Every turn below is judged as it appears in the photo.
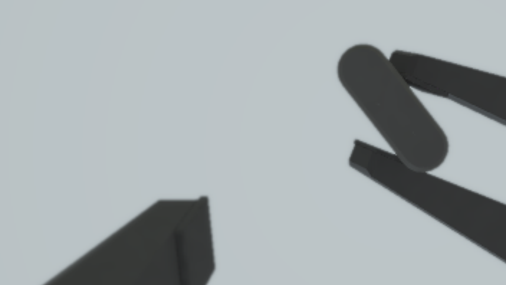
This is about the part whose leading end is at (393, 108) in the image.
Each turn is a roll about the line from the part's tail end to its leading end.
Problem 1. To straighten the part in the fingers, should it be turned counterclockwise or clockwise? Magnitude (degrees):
Counterclockwise, 30°
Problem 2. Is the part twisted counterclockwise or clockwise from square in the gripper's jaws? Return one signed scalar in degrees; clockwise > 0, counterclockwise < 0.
30
